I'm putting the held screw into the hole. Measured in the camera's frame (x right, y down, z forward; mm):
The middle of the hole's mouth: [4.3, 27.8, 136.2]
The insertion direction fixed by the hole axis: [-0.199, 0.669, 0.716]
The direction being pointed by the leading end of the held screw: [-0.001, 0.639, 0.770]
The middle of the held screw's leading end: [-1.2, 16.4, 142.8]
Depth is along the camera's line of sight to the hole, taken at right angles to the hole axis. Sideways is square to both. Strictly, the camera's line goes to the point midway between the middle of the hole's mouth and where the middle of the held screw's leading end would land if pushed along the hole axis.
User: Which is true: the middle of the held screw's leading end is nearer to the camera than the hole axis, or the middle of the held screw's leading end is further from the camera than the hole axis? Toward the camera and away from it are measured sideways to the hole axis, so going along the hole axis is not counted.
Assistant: further
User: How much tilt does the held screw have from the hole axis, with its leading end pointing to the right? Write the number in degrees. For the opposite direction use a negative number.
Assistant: 10
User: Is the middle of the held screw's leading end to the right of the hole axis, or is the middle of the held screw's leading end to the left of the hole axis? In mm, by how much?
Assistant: 10 mm left
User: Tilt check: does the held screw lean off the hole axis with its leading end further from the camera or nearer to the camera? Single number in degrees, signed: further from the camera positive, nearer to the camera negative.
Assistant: 7
